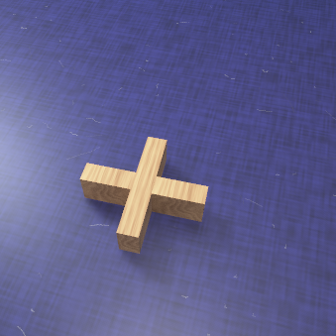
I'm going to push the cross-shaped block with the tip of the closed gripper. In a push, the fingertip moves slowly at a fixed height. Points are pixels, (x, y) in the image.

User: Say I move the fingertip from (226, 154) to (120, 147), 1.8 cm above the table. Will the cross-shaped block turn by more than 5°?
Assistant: Yes.

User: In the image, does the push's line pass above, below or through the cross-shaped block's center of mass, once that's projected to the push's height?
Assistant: Above it

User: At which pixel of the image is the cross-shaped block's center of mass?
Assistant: (144, 192)
